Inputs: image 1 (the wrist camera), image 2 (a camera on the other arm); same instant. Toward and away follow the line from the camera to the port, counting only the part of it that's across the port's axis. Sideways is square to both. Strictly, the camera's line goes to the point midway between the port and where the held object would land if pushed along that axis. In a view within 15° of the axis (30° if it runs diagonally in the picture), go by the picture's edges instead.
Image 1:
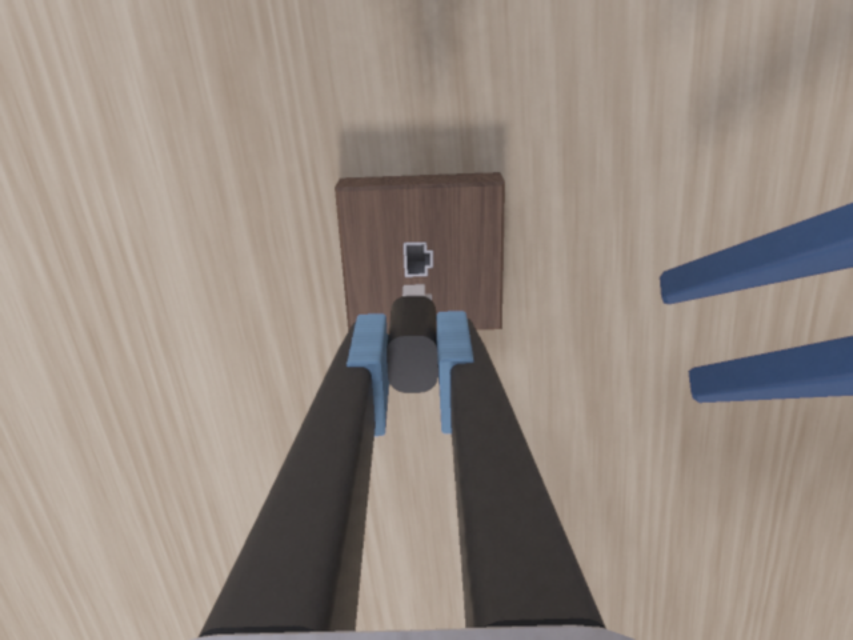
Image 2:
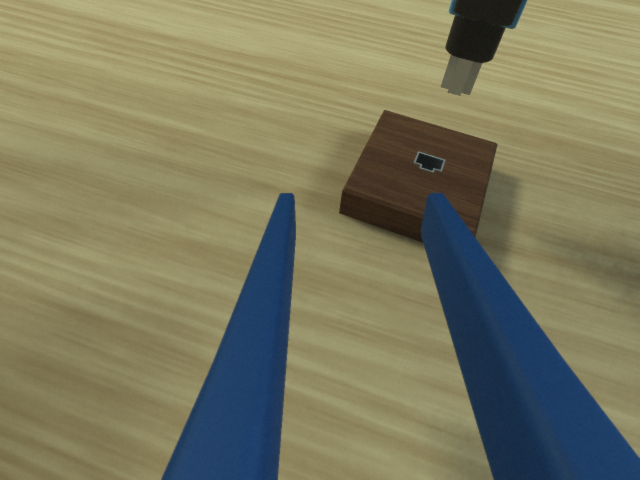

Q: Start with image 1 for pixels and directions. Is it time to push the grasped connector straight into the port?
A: Yes. It's lined up and straight, so push it straight in.
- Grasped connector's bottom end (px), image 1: (414, 301)
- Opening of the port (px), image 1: (415, 259)
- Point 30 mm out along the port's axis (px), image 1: (414, 289)
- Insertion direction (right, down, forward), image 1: [0.00, -0.42, 0.91]
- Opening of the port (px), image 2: (429, 161)
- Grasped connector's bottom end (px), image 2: (456, 86)
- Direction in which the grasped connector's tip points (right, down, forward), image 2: [-0.05, 0.58, 0.81]
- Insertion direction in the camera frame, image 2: [-0.05, 0.58, 0.81]
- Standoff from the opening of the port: 40.3 mm
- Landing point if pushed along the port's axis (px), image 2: (429, 161)
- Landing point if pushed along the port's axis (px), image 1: (415, 259)
